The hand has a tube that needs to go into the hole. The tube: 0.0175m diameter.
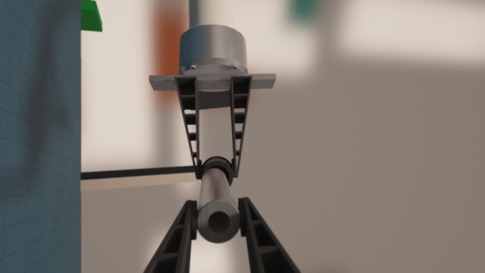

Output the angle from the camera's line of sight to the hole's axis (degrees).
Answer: 9.4
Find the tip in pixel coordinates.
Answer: (214, 180)
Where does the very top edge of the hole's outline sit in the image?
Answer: (217, 165)
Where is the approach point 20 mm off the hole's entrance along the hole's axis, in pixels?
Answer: (217, 181)
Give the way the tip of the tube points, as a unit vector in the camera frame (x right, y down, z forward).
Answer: [-0.12, -0.02, 0.99]
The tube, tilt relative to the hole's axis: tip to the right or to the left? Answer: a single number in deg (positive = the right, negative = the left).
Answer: -1.4
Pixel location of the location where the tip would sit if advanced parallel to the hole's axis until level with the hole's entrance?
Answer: (214, 177)
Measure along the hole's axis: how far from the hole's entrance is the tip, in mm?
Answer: Unclear from nearly end-on: about 0 to 22 mm. A side view would help.
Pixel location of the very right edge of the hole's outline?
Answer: (229, 176)
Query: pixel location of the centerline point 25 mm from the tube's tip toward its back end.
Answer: (214, 187)
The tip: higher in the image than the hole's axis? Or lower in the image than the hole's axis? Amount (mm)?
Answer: 0.6 mm lower
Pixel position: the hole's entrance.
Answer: (217, 177)
